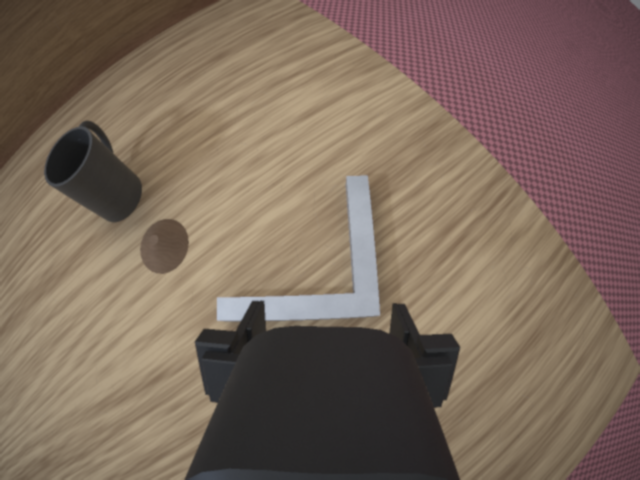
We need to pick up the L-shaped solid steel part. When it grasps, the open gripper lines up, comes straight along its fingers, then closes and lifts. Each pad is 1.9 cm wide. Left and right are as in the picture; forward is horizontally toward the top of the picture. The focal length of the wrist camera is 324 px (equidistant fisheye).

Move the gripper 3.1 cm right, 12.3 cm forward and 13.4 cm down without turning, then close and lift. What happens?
It swings in the fingers, since they grip too far from its center of mass.

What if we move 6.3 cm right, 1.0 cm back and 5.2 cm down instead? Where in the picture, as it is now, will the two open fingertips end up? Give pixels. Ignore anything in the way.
[377, 335] and [465, 332]

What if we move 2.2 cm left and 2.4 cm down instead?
[236, 318] and [344, 322]

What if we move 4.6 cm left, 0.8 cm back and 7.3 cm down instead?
[223, 330] and [306, 335]

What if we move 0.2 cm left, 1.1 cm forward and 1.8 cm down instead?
[269, 298] and [380, 301]
